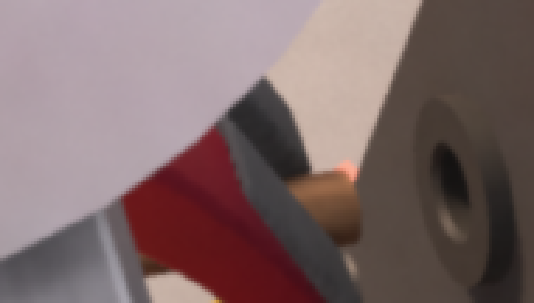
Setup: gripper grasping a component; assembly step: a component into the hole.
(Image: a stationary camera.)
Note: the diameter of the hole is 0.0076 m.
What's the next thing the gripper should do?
It's lined up and straight, so push it straight in.
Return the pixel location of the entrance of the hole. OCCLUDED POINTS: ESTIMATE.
(450, 192)
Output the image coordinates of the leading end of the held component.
(347, 206)
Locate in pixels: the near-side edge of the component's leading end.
(359, 205)
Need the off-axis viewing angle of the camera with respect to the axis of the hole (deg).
70°
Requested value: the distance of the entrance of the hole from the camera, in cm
27.3 cm
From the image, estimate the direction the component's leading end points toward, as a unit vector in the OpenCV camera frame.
[0.98, -0.13, 0.13]
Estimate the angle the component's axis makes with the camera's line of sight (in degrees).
72°
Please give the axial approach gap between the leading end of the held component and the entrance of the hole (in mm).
9.4 mm
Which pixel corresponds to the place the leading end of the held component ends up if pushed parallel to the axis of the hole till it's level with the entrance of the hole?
(448, 191)
